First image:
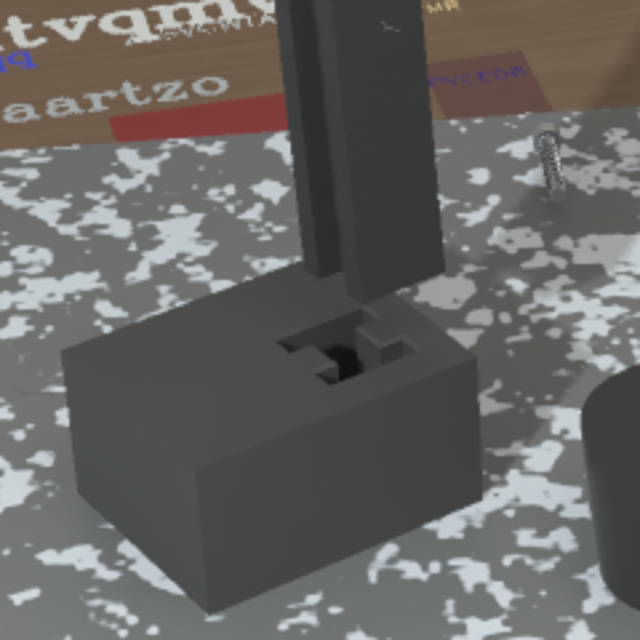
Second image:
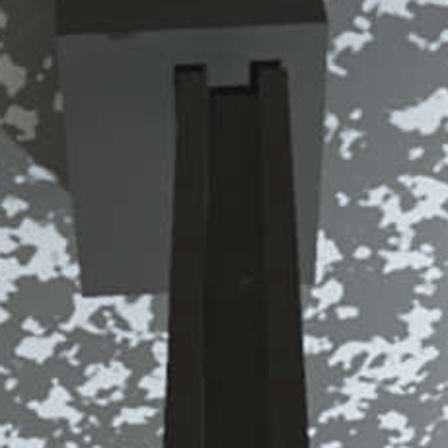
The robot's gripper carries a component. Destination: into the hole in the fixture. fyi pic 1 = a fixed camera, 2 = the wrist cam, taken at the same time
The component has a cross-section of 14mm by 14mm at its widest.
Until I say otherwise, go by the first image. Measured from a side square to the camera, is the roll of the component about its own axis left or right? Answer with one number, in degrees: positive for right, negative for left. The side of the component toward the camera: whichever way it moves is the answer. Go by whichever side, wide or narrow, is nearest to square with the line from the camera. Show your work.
Across its tip, its midline runs from (333, 288) to (415, 254)
Square to the camera, that would run from (324, 276) to (425, 266)
So it's rolled about 33° right
Answer: 33
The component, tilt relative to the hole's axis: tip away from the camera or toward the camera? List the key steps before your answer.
Tip at (374, 271)
30 mm back along its center line: (354, 70)
If it were straight, that would be at (363, 77)
The difference has a component of 8.2 px away from the camera
At about 3.62 px/mm, that's 8.2 / 3.62 = 2.3 mm
Its rear end leans asin(2.3 / 30) = 4° that way, so its tip points toward the camera
Answer: Toward
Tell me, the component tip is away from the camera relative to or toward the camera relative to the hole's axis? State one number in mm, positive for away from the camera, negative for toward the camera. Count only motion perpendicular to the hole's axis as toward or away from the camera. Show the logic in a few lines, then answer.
The first image: tip at (374, 271), hole at (346, 343)
The second image: tip at (235, 117), hole at (227, 109)
Let g be the gap along the axis, d the offset away from the first image's camera, and s the offset to the right in the first image
s ≈ 4.6 mm
In the first image it looks 9.7 mm out along the axis: 0.84 g + 0.54 d = 9.7
In the second image it looks 1.2 mm out along the axis: 0.55 g - 0.52 d - 0.66 s = 1.2
Solving: g = 10.0 mm, d = 2.4 mm
Answer: 2.4
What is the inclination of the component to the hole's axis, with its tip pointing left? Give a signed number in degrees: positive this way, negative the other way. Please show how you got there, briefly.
Tip at (374, 271)
30 mm back along its center line: (354, 70)
If it were straight, that would be at (363, 77)
The difference has a component of 8.4 px left
At about 7.53 px/mm, that's 8.4 / 7.53 = 1.1 mm
Its rear end leans asin(1.1 / 30) = 2° that way, so its tip points right
Answer: -2
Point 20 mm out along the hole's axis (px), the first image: (338, 219)
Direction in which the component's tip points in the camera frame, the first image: [0.06, 0.83, 0.55]
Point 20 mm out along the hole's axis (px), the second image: (240, 194)
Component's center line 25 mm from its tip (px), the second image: (236, 233)
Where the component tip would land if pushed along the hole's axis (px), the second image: (228, 76)
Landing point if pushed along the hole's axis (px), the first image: (378, 332)
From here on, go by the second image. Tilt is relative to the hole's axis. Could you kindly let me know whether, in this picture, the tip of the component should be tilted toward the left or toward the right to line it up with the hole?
The tip should be tilted toward the left.
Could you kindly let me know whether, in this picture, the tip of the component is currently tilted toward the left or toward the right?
The tip is tilted toward the right.
